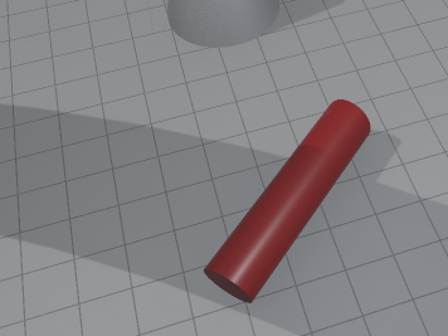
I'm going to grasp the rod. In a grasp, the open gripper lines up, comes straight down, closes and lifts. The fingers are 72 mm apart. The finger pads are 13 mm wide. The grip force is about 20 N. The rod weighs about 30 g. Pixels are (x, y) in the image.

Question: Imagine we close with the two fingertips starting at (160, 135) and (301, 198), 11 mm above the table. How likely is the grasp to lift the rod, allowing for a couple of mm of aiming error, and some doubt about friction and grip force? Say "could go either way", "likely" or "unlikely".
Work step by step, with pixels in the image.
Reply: Way in: a finger hits the rod at (307, 174).
Answer: unlikely
